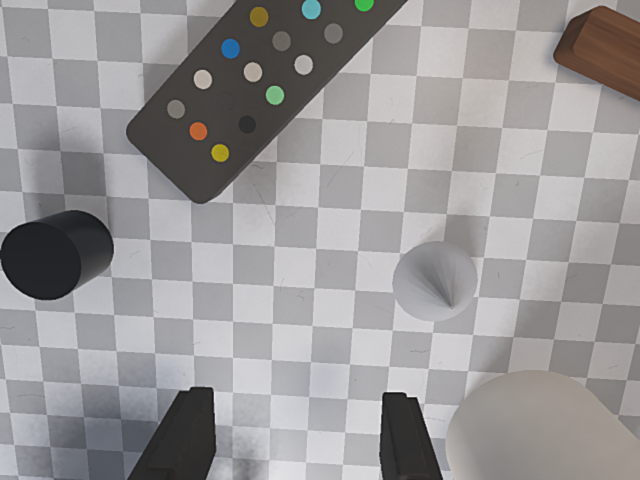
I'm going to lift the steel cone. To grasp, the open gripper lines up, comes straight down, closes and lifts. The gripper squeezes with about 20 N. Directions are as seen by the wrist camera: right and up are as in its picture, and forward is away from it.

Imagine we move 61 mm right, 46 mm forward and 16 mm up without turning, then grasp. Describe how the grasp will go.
The fingers miss it, and close on air.
